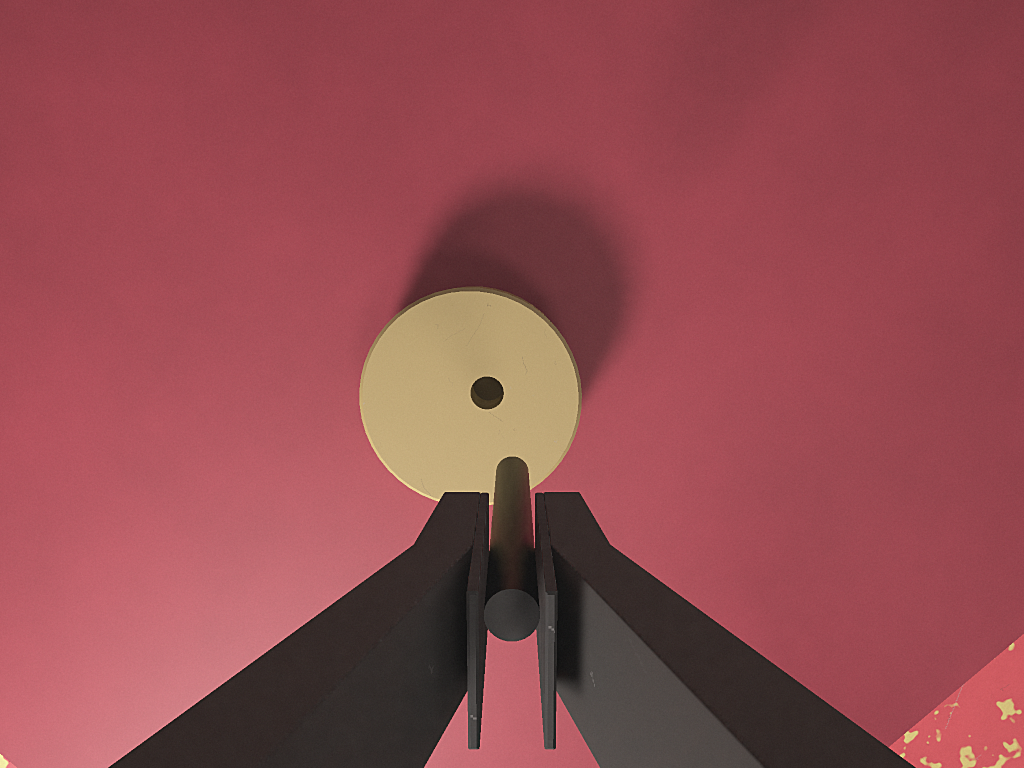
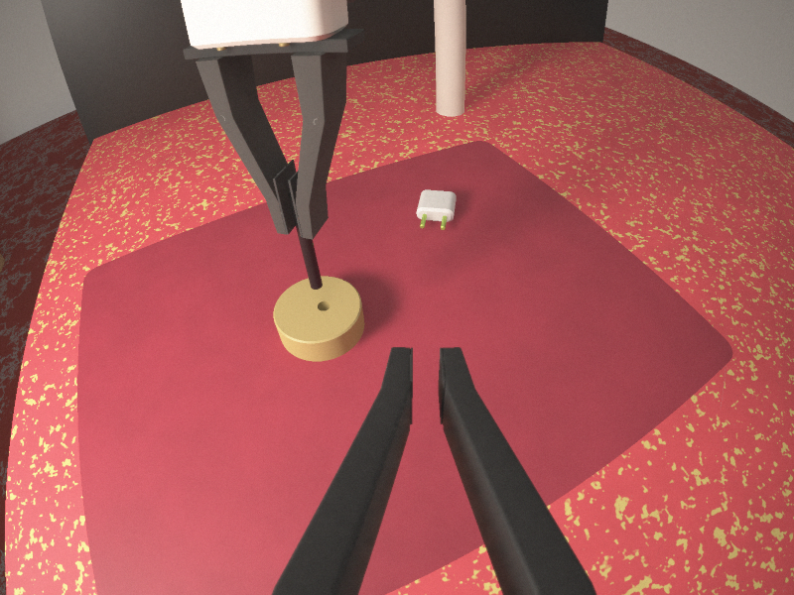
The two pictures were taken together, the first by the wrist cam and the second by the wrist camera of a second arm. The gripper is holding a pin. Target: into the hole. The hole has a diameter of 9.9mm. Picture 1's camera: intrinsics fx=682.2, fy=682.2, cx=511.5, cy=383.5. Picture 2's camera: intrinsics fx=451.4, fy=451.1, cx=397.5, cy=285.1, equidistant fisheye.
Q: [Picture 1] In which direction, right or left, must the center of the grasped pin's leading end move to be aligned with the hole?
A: left
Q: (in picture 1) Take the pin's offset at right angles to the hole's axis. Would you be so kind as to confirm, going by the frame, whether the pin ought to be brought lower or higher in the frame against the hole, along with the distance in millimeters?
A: Higher, 13 mm
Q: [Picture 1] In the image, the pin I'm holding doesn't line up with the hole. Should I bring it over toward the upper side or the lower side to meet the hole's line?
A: upper
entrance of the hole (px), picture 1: (487, 393)
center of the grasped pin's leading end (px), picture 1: (512, 472)
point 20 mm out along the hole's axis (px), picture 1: (484, 405)
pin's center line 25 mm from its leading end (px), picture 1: (512, 506)
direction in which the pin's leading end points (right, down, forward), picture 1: [0.00, -0.16, 0.99]
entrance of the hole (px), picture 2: (323, 306)
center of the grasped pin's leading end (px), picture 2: (316, 285)
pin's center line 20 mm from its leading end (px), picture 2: (311, 262)
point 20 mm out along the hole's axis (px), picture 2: (319, 286)
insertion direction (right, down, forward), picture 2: [0.04, 0.70, 0.71]
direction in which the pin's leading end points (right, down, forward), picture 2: [0.04, 0.70, 0.71]
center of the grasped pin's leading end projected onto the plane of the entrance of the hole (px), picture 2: (325, 321)
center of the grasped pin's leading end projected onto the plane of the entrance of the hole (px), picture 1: (512, 437)
